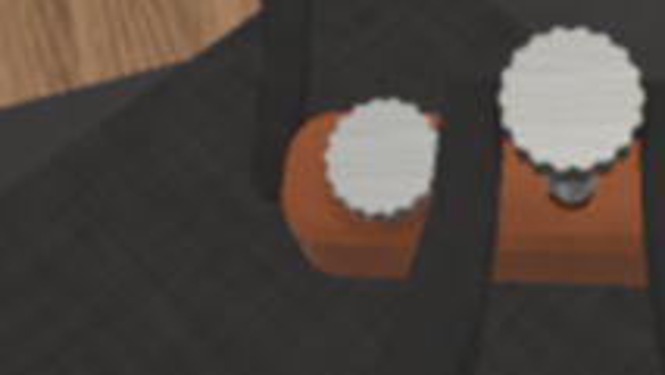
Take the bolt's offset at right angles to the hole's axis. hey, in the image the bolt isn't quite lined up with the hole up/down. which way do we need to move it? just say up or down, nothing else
up
